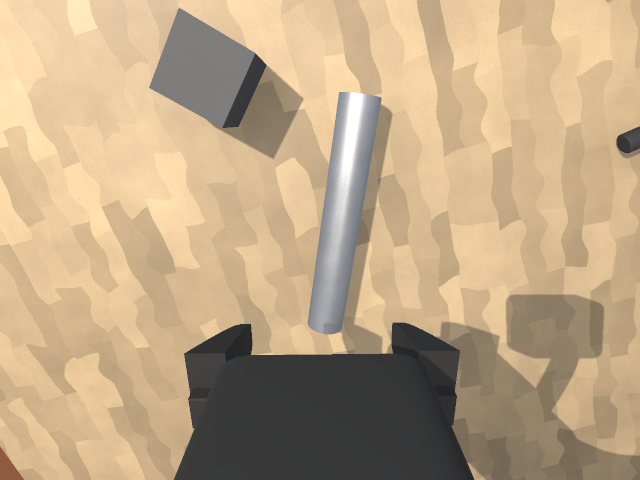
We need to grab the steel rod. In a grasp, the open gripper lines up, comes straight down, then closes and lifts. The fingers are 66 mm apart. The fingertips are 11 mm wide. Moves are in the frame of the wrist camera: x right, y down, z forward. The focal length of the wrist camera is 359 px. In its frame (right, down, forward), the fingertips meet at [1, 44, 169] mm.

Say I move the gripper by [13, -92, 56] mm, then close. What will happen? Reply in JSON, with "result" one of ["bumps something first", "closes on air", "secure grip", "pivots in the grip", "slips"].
{"result": "pivots in the grip"}

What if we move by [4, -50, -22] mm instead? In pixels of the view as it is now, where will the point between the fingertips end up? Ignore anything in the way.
[330, 224]

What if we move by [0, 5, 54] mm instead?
[321, 318]

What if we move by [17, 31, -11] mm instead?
[359, 411]

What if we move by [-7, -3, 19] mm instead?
[309, 318]
